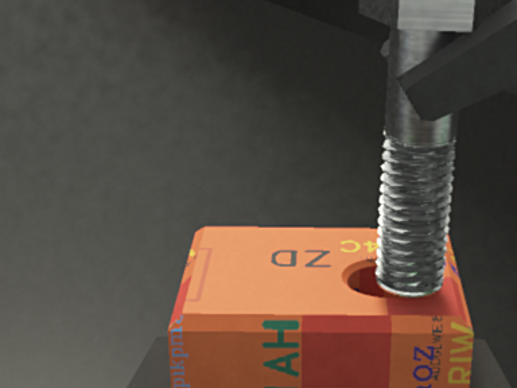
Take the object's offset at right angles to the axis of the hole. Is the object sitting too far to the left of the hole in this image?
No
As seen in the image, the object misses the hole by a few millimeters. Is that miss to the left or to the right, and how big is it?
To the right, 3 mm
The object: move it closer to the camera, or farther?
Farther
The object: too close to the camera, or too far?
Too close
